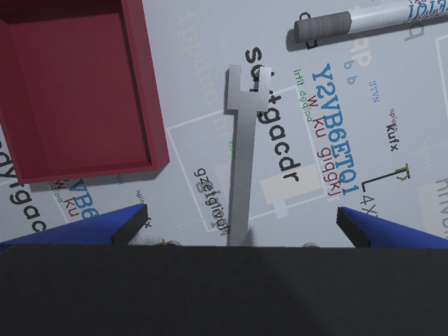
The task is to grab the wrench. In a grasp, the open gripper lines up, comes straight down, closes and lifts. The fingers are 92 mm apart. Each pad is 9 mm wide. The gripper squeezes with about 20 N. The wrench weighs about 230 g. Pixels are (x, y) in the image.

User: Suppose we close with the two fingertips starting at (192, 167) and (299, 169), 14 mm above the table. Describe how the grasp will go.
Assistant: The fingers miss it, and close on air.
